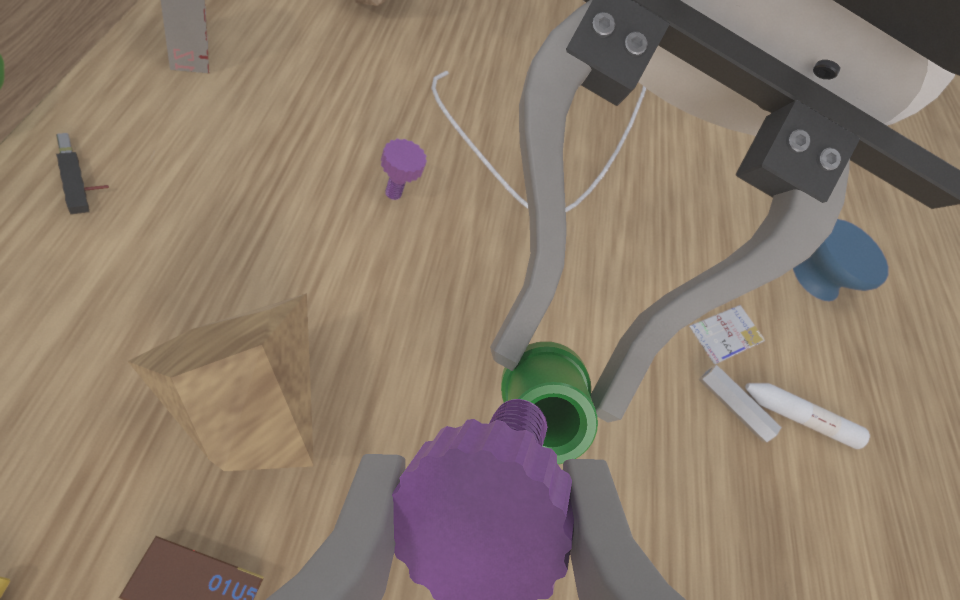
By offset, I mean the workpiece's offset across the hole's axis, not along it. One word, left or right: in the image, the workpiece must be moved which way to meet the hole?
right

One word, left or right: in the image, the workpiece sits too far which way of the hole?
left

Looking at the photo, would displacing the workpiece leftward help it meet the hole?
No

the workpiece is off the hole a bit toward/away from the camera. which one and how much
toward, 5.5 mm

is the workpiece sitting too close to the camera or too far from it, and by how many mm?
too close to the camera, 5.5 mm

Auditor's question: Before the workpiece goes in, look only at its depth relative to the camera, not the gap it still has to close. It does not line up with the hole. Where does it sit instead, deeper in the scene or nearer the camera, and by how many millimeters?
Nearer the camera, 5.5 mm

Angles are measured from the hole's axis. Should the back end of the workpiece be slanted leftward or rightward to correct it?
It should be slanted rightward.
